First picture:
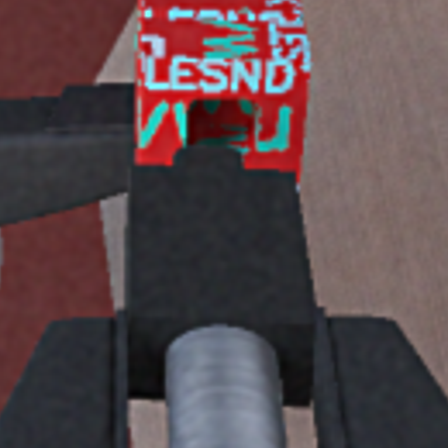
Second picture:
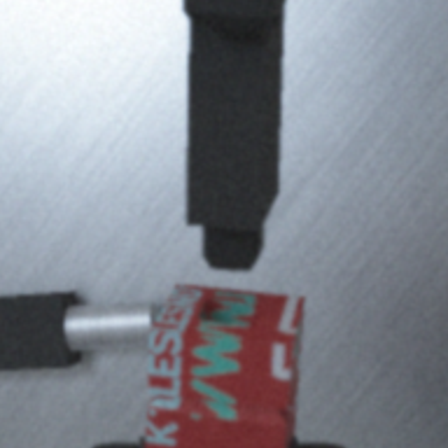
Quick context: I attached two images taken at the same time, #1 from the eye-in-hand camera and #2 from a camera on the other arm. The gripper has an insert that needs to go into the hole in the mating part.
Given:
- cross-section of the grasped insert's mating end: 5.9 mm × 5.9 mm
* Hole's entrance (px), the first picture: (222, 129)
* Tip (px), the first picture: (205, 167)
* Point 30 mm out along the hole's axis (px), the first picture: (241, 343)
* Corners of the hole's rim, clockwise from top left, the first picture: (187, 97), (261, 99), (256, 161), (183, 159)
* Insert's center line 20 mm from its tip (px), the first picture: (216, 304)
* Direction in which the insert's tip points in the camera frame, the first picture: [0.05, -0.45, 0.89]
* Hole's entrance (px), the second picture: (231, 312)
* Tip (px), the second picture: (233, 264)
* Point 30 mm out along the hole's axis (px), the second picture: (247, 30)
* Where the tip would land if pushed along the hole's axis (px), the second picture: (229, 318)
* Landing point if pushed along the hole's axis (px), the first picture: (203, 130)

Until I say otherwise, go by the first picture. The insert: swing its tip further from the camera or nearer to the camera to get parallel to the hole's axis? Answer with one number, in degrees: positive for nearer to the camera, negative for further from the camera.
2

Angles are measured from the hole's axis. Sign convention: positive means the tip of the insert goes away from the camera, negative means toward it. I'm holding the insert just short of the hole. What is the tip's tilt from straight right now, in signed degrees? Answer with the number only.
2

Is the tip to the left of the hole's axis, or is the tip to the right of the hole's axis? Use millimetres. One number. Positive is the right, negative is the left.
-1.7

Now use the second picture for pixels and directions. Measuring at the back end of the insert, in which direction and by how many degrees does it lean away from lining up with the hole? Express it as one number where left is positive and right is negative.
+2°

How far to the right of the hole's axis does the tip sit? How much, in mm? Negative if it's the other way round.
-0.1
